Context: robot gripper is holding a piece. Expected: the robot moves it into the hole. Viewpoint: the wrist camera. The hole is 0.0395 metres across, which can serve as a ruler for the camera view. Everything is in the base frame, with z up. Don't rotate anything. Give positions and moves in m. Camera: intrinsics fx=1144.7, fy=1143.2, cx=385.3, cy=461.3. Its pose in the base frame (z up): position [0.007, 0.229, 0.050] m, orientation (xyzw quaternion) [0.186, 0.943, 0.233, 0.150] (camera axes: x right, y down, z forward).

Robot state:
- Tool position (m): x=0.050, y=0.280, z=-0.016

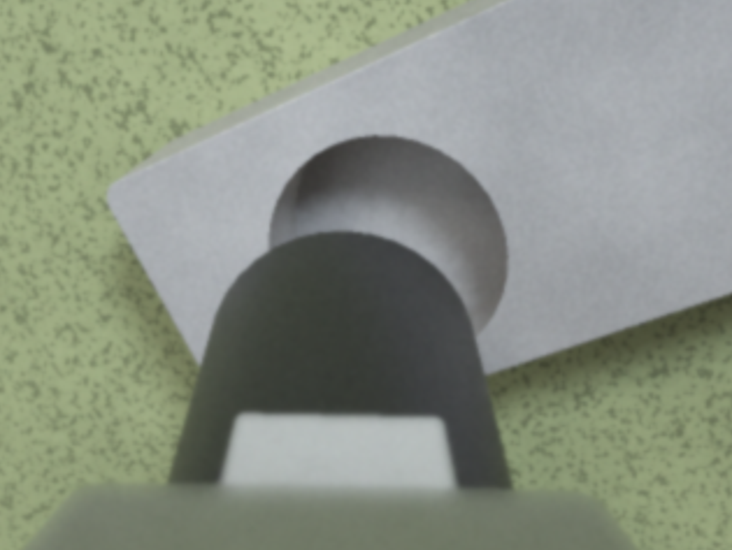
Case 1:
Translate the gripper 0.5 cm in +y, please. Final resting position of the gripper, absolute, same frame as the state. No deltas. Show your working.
Now at x=0.050, y=0.280, z=-0.016
Move by x=0.000, y=0.005, z=0.000
x: 0.050 + 0.000 = 0.050
y: 0.280 + 0.005 = 0.285
z: -0.016 + 0.000 = -0.016
So: x=0.050, y=0.285, z=-0.016
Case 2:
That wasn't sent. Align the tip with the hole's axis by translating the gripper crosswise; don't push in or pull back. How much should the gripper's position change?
x=-0.001, y=-0.003, z=0.000
